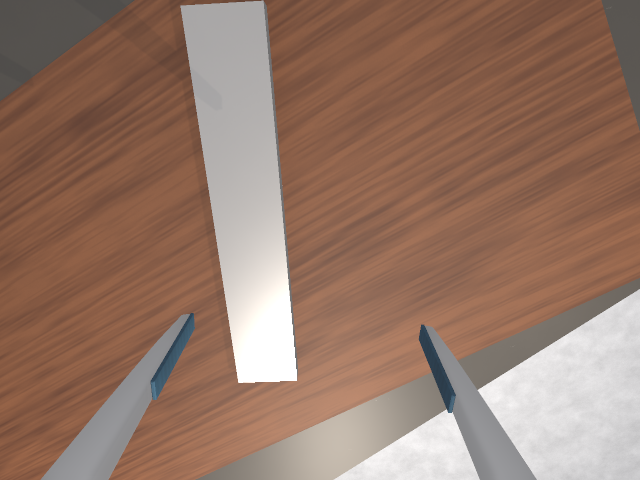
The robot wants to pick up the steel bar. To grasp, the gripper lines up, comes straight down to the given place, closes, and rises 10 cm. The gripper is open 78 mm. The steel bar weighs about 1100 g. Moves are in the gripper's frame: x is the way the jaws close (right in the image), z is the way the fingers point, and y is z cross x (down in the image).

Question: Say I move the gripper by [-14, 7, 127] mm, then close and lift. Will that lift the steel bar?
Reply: No.

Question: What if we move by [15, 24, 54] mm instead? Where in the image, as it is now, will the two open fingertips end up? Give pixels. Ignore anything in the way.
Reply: [261, 304] and [417, 312]

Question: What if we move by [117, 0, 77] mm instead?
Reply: [457, 252] and [600, 260]

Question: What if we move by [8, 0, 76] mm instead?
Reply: [254, 243] and [401, 251]

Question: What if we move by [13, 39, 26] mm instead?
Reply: [247, 365] and [423, 373]
